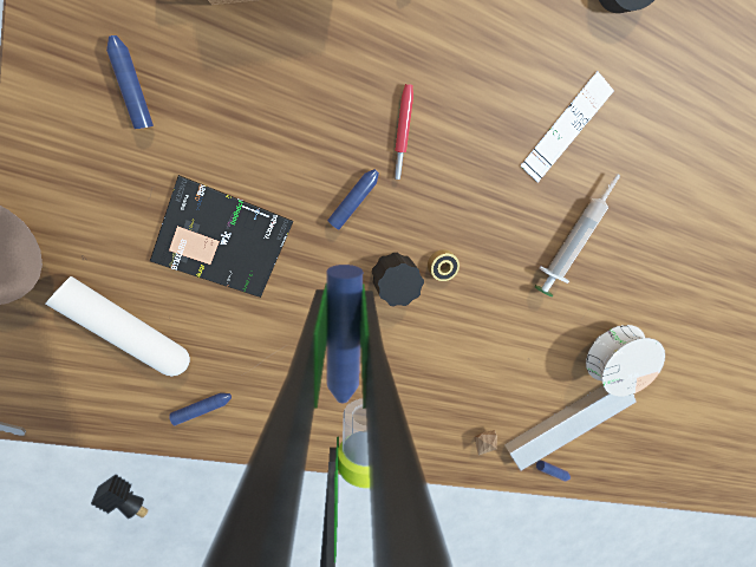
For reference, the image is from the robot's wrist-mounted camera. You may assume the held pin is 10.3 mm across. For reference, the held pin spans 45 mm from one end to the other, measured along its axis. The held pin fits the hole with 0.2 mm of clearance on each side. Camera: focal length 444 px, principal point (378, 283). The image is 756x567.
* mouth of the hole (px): (368, 414)
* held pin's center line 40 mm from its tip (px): (344, 288)
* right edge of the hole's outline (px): (385, 414)
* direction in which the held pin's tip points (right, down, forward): [-0.05, 0.91, 0.41]

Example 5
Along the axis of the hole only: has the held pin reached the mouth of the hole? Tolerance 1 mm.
no
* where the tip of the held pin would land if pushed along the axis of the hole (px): (342, 409)
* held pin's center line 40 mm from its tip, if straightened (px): (344, 288)
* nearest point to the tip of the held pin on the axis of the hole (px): (369, 403)

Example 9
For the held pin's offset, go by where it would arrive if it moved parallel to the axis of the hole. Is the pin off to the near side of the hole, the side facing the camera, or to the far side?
far

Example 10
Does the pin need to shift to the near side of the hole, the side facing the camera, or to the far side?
near
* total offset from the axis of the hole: 8.9 mm
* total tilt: 0 deg
